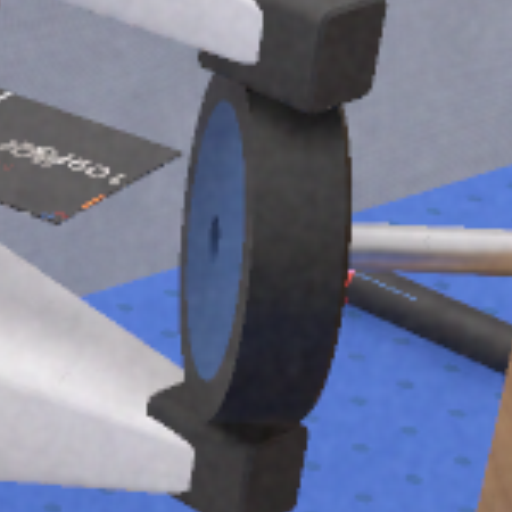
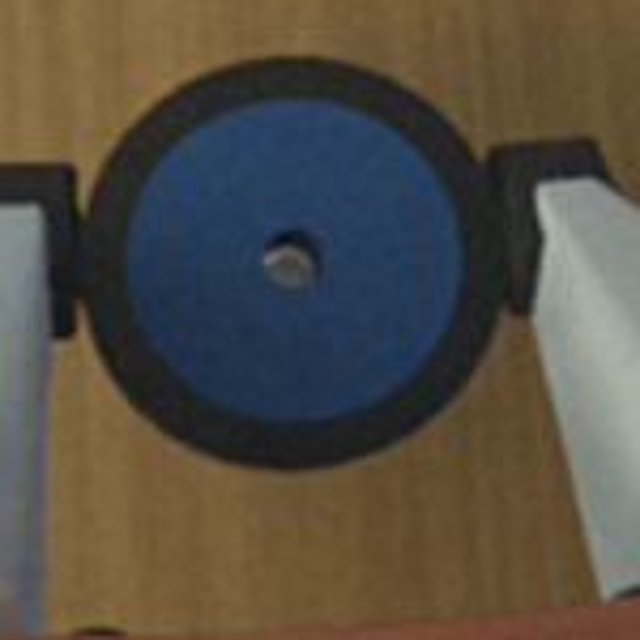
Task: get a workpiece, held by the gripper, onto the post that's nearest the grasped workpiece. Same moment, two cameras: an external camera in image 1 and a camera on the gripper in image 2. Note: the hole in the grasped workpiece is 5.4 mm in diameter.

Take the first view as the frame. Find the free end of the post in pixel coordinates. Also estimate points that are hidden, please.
(325, 245)

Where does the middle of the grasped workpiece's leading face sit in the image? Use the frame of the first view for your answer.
(307, 245)

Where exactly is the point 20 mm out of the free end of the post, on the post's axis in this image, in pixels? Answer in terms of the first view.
(138, 236)

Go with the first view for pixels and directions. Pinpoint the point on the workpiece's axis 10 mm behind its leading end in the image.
(214, 240)

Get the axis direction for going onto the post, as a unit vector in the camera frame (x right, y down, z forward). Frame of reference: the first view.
[1.00, 0.05, -0.04]

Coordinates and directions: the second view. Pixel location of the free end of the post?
(283, 278)

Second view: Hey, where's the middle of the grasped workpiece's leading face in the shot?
(285, 274)

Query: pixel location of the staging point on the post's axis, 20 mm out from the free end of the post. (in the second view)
(302, 242)

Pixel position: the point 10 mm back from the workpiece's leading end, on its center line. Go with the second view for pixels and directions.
(294, 257)

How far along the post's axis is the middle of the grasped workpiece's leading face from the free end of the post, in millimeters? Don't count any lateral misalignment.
1.8 mm

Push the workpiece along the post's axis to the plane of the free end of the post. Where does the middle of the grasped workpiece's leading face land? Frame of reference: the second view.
(284, 277)

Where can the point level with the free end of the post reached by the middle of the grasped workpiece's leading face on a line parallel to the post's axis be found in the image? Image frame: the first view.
(325, 246)

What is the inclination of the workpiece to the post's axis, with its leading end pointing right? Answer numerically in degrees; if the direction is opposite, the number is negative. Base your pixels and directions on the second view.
0
